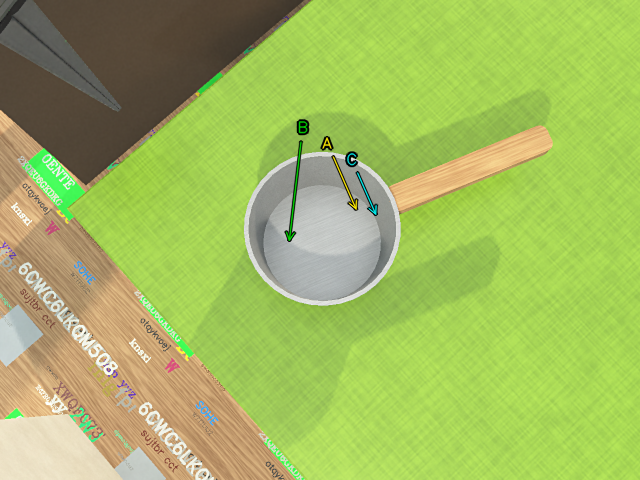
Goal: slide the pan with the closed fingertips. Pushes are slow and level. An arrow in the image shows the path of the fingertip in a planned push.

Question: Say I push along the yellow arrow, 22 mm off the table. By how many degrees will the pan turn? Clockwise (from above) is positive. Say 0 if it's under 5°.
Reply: 13
